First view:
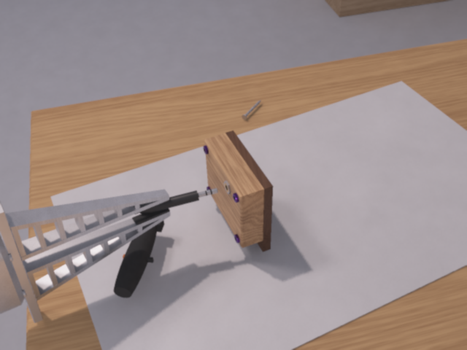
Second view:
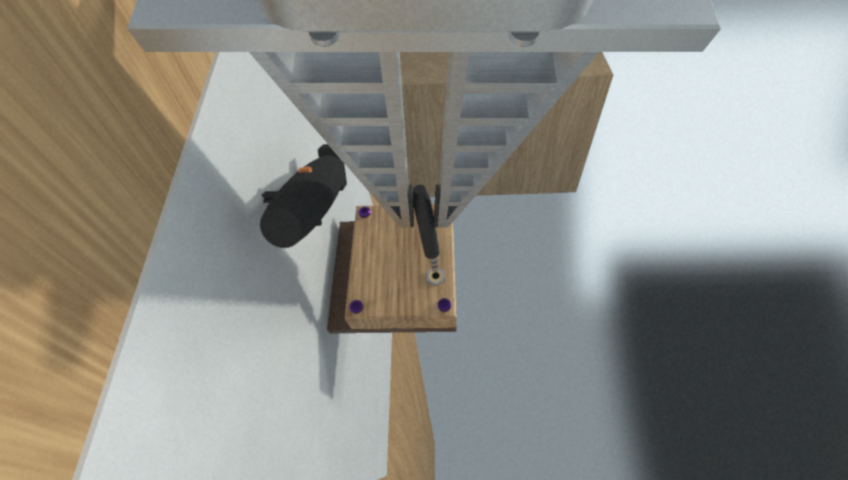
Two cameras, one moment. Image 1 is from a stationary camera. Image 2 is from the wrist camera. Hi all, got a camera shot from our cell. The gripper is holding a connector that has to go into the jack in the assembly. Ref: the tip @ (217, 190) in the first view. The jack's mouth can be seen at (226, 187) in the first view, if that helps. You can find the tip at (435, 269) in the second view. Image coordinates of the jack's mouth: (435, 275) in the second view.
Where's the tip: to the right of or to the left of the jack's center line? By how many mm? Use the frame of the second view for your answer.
0 mm
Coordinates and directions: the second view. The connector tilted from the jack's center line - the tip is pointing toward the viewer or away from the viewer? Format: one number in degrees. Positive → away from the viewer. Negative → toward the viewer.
-9
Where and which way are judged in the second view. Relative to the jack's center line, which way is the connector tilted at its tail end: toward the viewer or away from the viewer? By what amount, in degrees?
Away, 9°
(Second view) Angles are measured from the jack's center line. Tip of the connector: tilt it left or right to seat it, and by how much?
Left by 3°
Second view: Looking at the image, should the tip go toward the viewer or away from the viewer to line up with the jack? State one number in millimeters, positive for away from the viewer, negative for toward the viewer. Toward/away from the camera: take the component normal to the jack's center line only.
0
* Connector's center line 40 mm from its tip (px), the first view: (160, 204)
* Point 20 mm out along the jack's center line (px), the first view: (199, 196)
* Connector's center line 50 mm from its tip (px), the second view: (421, 197)
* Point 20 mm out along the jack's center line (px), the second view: (433, 257)
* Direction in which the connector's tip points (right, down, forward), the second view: [0.13, 0.61, 0.78]
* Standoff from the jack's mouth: 7 mm
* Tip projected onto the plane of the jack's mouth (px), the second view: (435, 275)
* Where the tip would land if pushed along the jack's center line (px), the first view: (226, 187)
